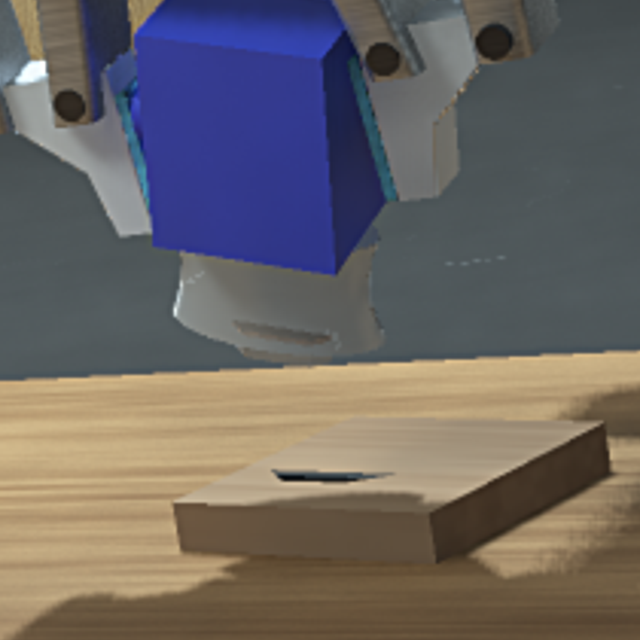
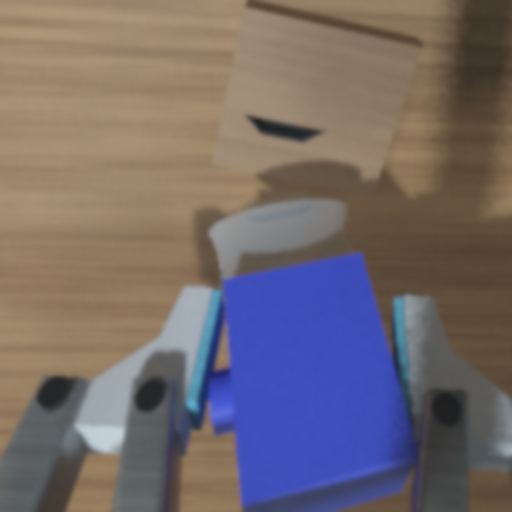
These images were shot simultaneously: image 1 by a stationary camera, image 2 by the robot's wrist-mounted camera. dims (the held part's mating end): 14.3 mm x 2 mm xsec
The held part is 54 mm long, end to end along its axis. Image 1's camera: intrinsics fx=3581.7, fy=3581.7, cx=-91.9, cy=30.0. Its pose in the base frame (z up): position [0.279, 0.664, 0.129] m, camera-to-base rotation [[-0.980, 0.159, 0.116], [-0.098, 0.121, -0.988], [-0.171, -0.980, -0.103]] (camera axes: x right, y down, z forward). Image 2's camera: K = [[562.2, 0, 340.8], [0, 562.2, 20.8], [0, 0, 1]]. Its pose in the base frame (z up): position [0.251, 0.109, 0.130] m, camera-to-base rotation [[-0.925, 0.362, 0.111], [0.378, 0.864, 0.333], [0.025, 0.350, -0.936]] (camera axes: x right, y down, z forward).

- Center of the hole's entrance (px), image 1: (322, 476)
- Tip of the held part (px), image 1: (280, 359)
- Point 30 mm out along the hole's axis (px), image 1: (287, 266)
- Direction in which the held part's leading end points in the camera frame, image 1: [0.11, 0.88, 0.46]
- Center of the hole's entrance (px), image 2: (283, 130)
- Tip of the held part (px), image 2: (276, 198)
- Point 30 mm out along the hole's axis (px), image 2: (273, 209)
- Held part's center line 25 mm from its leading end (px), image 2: (296, 309)
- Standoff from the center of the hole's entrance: 19 mm
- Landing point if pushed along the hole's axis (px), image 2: (282, 152)
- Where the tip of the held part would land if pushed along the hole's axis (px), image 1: (302, 489)
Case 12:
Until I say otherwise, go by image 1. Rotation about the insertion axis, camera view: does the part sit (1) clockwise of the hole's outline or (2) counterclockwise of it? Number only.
2
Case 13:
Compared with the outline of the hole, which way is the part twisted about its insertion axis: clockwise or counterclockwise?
It's twisted counterclockwise.
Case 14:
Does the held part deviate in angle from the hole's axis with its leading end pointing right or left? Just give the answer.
Left
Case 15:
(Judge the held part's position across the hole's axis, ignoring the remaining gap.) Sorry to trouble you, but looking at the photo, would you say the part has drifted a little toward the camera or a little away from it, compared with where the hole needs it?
toward
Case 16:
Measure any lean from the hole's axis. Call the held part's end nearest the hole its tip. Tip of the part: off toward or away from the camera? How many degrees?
Away, 21.3°
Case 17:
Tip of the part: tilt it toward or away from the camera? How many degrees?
Toward, 21.3°
